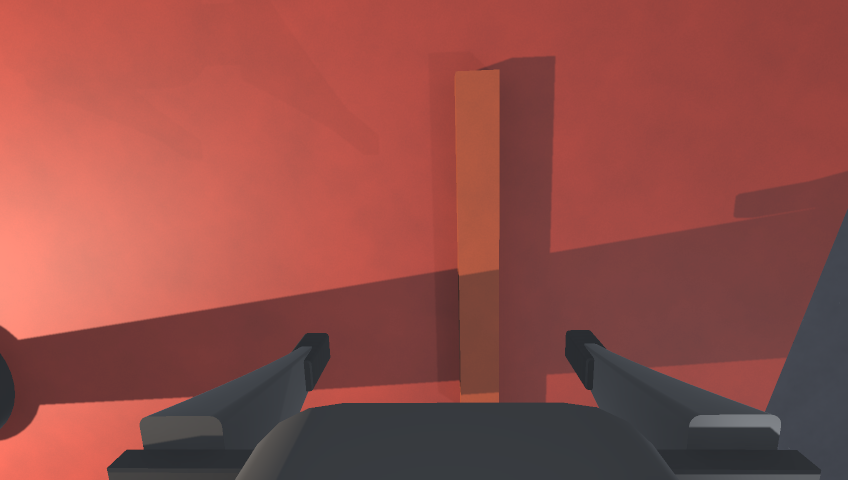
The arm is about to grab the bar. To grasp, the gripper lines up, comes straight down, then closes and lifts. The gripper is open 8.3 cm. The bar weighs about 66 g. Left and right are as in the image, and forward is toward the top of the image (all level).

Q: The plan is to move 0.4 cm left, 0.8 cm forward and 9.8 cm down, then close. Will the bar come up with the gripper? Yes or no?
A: Yes

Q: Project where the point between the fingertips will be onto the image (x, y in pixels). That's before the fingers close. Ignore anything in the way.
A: [436, 256]

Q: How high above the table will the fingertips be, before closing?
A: 0.4 cm

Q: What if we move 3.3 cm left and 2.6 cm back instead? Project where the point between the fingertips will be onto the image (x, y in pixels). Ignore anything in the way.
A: [356, 408]

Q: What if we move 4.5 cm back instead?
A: [444, 456]

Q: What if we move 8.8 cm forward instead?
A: [449, 83]

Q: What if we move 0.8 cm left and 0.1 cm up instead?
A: [422, 346]

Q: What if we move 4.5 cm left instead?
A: [320, 342]

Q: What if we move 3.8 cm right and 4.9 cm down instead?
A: [527, 299]

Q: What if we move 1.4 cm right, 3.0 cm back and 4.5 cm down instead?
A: [472, 362]

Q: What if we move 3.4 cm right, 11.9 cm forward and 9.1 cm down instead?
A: [513, 49]
